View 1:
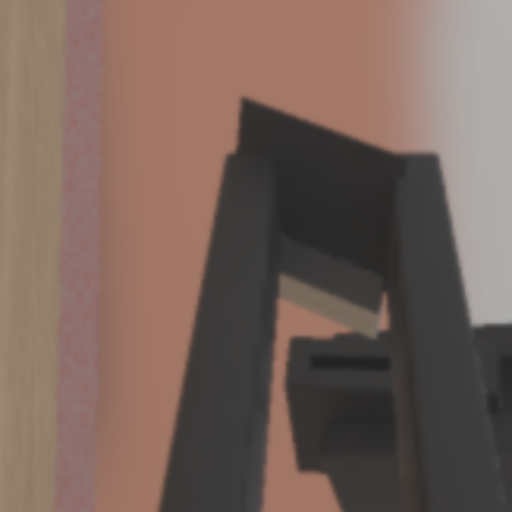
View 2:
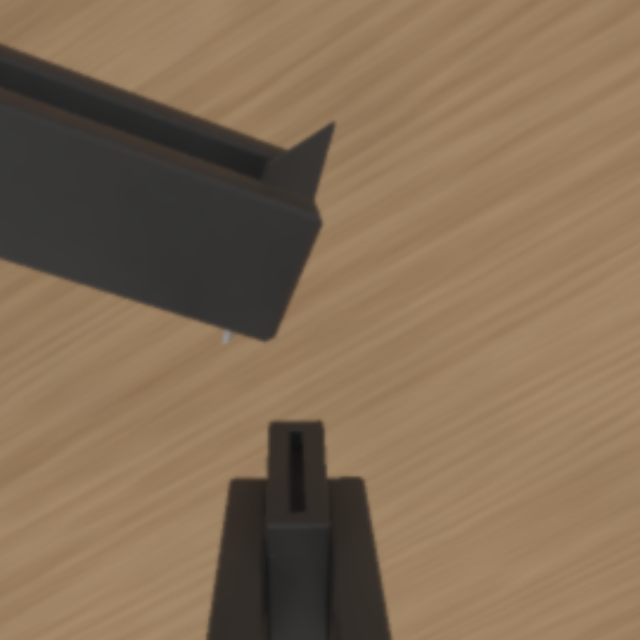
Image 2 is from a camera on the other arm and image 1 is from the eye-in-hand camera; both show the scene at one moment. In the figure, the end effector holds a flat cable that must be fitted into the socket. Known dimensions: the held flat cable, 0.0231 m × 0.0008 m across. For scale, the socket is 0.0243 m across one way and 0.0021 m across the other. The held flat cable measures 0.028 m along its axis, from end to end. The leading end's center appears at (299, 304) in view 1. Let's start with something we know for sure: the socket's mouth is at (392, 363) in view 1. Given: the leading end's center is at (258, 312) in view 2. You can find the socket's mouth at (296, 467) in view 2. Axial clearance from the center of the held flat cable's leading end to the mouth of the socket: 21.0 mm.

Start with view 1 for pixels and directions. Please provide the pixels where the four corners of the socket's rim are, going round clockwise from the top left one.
(311, 355), (475, 359), (475, 371), (309, 366)
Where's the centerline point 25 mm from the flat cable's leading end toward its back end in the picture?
(319, 145)
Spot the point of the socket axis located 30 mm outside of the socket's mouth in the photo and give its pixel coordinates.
(385, 229)
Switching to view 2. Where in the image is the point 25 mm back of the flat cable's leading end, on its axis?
(298, 160)
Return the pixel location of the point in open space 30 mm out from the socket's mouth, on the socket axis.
(294, 282)
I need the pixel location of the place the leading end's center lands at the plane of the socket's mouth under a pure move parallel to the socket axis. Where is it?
(262, 431)
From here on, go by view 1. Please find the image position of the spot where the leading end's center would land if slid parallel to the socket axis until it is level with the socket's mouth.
(310, 392)
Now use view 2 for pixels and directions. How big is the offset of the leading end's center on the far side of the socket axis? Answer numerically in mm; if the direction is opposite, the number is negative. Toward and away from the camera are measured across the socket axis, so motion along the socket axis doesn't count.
+12
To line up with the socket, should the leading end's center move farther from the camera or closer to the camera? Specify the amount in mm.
Closer, 12 mm
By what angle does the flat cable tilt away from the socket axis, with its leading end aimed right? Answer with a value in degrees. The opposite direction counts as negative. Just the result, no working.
-14
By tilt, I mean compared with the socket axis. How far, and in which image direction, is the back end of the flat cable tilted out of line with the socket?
14° to the right
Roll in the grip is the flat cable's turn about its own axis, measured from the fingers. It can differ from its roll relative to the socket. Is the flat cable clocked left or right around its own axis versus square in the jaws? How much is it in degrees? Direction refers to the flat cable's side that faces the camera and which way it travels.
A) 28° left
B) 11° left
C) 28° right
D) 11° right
A
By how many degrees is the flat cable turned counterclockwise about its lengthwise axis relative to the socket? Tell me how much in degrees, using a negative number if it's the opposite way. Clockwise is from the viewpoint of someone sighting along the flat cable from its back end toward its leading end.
-24
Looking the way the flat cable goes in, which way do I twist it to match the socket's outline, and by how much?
Counterclockwise, 24°
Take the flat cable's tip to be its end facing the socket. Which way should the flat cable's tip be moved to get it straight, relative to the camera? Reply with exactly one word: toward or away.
toward
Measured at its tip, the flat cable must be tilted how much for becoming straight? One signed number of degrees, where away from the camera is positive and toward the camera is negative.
-10°
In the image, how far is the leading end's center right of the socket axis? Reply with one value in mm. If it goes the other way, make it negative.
-5
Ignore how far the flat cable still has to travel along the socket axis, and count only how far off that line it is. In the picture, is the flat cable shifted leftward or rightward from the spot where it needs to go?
It's shifted leftward.
